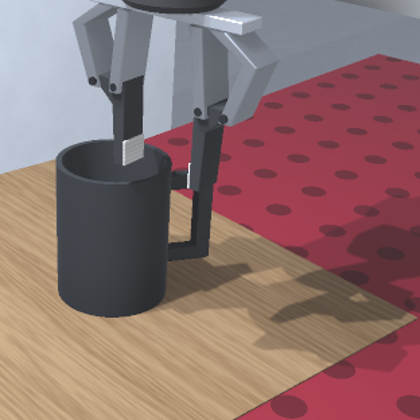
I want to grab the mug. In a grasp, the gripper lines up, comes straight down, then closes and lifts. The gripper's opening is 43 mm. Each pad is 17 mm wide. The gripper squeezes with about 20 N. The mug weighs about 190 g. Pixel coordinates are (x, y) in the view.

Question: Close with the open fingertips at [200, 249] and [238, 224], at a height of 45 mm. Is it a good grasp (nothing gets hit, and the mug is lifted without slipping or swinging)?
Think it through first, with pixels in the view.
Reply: Way in: clear.
Between the pads: nothing. They close 7 mm to the side of it.
Answer: No.
